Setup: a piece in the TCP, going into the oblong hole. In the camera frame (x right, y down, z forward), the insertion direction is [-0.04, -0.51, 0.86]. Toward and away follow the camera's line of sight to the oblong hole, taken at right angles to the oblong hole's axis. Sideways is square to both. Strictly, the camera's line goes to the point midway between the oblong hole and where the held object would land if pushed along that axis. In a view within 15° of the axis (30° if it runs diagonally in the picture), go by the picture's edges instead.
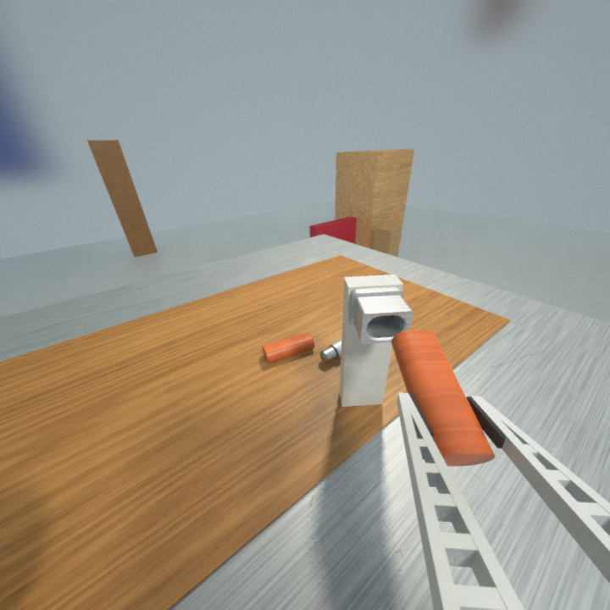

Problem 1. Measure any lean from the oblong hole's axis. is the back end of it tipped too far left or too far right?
left
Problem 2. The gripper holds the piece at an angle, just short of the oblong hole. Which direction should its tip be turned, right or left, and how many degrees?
Left, 8 degrees
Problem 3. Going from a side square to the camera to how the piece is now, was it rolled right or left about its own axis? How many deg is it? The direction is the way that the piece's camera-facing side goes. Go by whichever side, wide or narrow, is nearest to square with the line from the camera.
right, 30 degrees
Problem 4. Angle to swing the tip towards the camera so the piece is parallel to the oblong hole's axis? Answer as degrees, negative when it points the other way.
-11
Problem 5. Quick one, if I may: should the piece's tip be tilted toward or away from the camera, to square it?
Away
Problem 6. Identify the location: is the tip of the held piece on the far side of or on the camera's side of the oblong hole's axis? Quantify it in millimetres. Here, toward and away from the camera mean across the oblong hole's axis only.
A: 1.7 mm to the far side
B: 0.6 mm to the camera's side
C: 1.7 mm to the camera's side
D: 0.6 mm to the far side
C
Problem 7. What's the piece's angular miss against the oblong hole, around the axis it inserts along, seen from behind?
3 degrees clockwise
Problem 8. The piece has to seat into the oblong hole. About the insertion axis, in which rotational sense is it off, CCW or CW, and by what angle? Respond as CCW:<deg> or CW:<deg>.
CW:3
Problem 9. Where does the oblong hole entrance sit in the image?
[386, 328]
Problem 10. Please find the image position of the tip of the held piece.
[412, 339]
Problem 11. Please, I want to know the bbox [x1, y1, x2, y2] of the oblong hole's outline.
[367, 316, 405, 339]
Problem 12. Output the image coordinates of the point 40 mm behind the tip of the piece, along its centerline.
[449, 429]
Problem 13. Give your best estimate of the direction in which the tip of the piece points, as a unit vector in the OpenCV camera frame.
[-0.02, -0.70, 0.71]
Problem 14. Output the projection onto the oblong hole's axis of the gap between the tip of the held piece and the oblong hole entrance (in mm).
17.7 mm
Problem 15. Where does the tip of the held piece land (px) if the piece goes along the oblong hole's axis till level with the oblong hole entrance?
[399, 318]
